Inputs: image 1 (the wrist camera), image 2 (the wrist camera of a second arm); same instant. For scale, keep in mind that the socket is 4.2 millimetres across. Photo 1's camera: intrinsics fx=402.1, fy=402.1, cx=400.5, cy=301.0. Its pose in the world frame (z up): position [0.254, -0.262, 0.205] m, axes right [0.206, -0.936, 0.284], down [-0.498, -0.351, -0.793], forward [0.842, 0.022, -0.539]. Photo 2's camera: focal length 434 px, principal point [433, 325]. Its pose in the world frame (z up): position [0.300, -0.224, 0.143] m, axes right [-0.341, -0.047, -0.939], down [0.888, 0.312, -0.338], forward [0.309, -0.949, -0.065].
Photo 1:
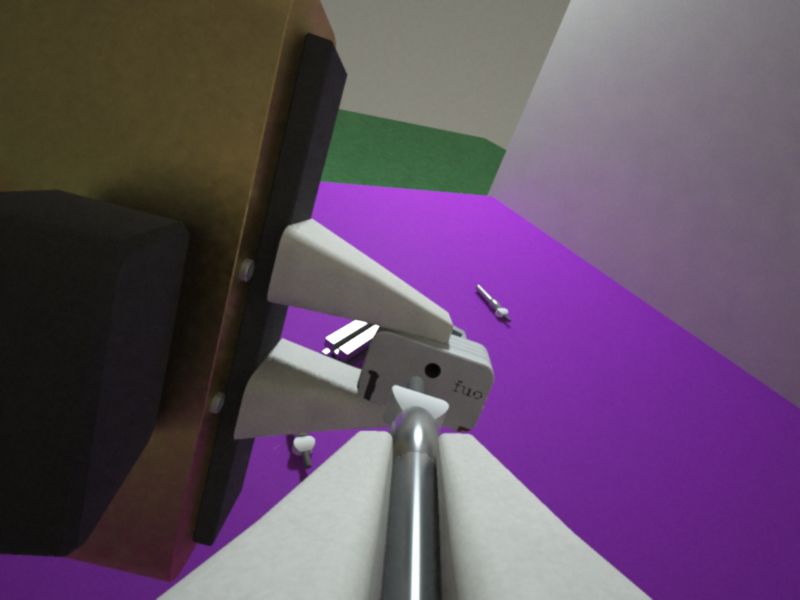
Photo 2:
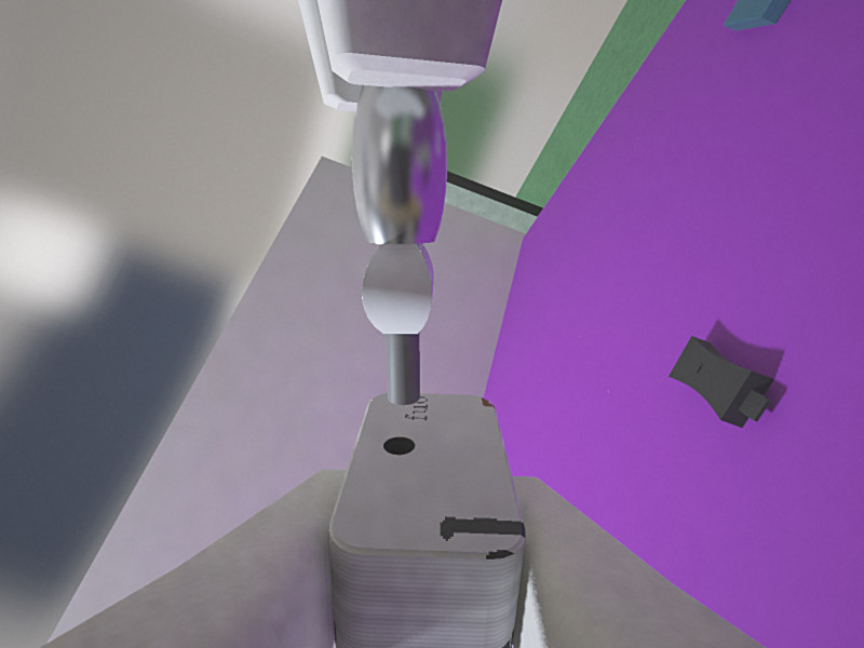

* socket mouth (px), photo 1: [432, 370]
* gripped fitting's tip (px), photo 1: [415, 383]
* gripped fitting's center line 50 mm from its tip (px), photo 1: [412, 571]
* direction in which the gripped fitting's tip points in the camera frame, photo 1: [0.04, -0.22, 0.98]
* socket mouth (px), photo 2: [399, 445]
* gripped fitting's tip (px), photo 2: [403, 398]
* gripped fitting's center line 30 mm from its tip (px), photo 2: [399, 118]
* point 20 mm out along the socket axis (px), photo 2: [400, 297]
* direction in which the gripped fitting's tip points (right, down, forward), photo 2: [0.00, 0.97, 0.26]
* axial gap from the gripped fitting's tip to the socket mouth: 9 mm
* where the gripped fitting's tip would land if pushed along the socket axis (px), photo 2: [403, 462]
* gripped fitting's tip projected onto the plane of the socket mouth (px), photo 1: [418, 368]
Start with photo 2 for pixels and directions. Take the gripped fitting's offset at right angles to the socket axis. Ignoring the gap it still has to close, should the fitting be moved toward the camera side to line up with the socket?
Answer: No
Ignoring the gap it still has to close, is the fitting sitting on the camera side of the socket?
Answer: Yes
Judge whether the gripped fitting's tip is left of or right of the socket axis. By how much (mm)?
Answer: right, 1 mm
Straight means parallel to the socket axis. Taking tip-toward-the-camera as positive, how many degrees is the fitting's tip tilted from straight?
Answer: 3 degrees
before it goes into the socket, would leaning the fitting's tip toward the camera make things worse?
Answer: yes
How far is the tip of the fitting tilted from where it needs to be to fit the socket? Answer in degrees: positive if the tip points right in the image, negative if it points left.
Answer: +2°
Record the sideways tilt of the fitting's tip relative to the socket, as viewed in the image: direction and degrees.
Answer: Right, 2°
